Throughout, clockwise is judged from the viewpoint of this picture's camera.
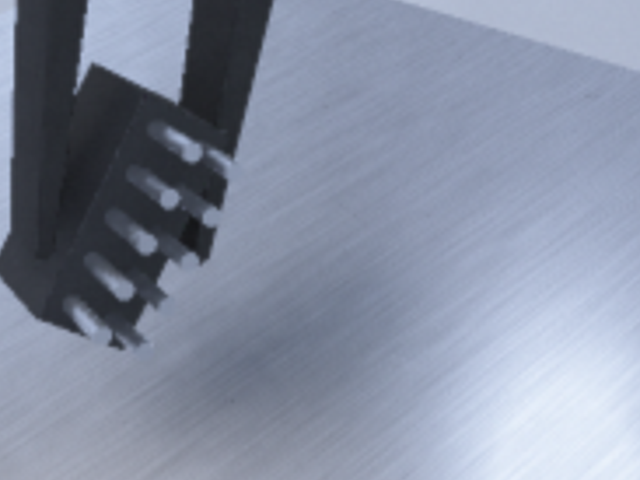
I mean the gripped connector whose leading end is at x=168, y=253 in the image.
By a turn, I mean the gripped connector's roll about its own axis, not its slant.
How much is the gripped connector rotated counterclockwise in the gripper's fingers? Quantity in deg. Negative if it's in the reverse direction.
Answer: -19

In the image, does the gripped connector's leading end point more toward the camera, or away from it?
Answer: toward

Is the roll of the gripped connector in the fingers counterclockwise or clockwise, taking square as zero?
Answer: clockwise
